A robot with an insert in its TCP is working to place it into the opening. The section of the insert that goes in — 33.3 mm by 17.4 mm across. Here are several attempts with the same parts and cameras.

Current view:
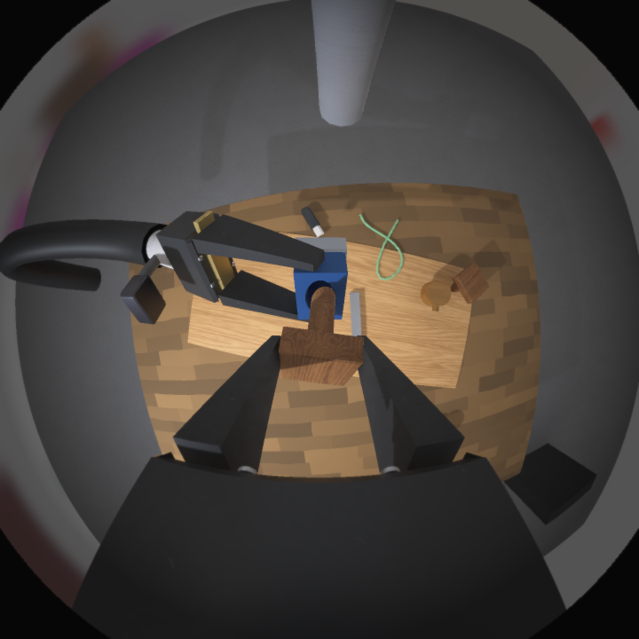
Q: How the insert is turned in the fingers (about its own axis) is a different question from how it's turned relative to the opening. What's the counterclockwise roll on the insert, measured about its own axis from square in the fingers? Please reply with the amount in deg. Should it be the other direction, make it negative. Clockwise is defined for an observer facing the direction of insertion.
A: -8
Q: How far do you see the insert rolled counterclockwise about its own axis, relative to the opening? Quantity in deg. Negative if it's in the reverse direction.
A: -8
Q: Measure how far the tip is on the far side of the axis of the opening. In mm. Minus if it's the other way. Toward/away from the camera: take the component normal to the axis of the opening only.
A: -1
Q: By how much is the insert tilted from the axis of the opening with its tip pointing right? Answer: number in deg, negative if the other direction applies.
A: 5
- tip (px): (323, 300)
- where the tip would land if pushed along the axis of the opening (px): (323, 298)
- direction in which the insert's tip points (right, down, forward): [0.09, -0.85, 0.52]

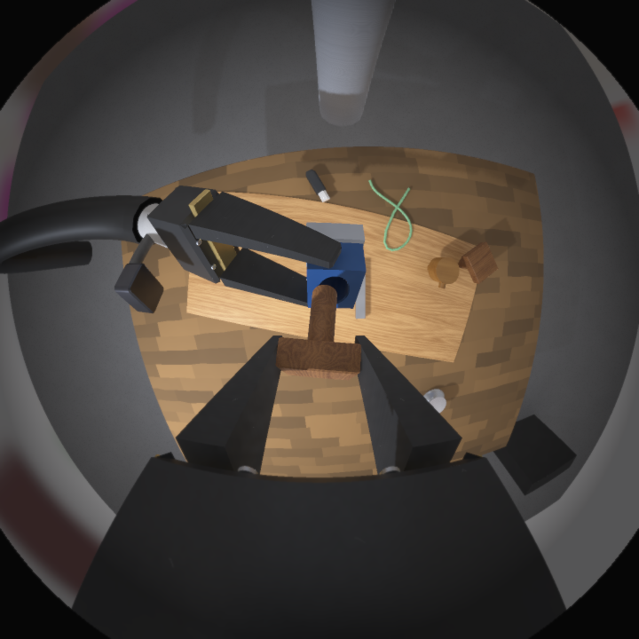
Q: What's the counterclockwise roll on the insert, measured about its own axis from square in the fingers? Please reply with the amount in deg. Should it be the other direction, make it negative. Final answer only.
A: 0
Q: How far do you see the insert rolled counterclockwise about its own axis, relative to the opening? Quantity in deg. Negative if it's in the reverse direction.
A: 1
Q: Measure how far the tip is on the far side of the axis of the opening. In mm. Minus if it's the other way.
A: 2
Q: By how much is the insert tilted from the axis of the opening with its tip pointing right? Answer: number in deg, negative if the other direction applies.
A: 5
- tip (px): (324, 295)
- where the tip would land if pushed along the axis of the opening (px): (324, 293)
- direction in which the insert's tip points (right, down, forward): [0.09, -0.94, 0.32]

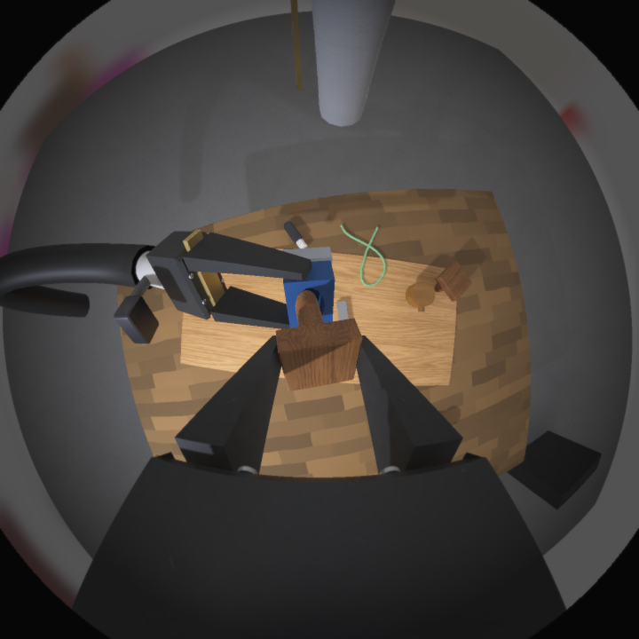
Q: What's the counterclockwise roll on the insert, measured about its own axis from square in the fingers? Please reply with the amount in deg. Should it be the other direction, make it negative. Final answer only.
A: 1
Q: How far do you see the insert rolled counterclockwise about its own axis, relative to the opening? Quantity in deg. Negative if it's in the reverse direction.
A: 0
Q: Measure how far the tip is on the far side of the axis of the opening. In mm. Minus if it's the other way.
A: -3
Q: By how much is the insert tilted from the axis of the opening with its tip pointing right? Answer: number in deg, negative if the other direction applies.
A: -6
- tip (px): (306, 307)
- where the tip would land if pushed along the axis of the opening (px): (306, 304)
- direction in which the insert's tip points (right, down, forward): [-0.20, -0.72, 0.67]

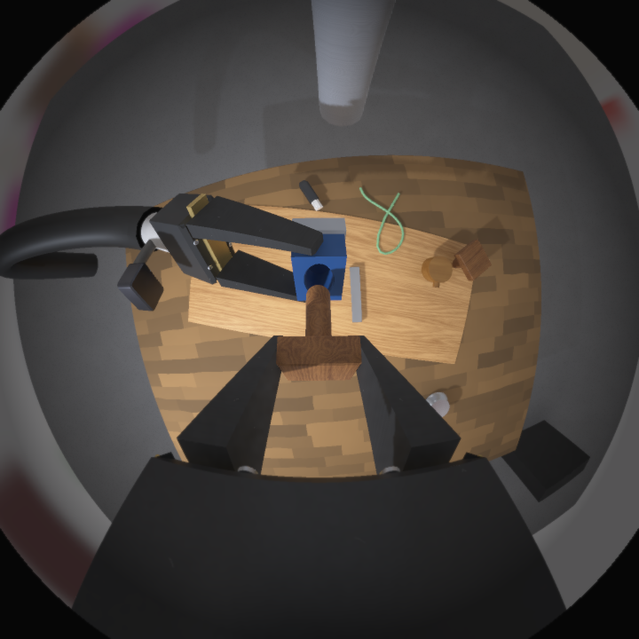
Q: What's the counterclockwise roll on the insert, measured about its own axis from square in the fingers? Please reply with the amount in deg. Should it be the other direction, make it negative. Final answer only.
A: 0
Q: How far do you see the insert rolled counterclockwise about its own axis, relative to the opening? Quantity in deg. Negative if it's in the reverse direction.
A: -1
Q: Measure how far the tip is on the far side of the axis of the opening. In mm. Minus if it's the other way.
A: 4
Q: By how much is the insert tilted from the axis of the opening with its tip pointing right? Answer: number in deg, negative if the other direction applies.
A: 0
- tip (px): (318, 297)
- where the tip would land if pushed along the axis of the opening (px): (318, 284)
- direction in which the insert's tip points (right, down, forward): [-0.01, -0.91, 0.42]

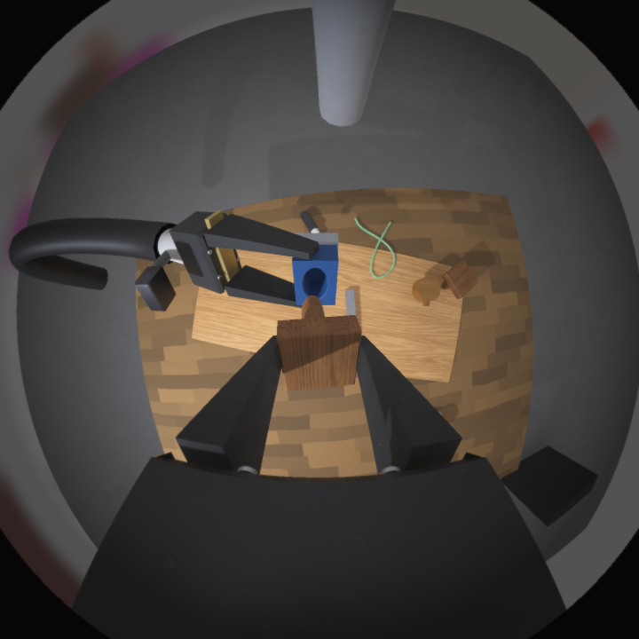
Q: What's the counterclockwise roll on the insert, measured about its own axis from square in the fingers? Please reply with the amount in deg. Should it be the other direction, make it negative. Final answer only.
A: 1
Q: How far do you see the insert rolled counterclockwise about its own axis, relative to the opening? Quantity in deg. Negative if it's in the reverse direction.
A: 0
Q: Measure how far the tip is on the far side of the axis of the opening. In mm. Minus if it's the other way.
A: 3
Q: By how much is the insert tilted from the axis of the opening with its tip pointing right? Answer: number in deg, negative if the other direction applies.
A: -6
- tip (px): (312, 313)
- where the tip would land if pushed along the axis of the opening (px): (313, 287)
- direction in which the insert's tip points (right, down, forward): [-0.11, -0.57, 0.81]
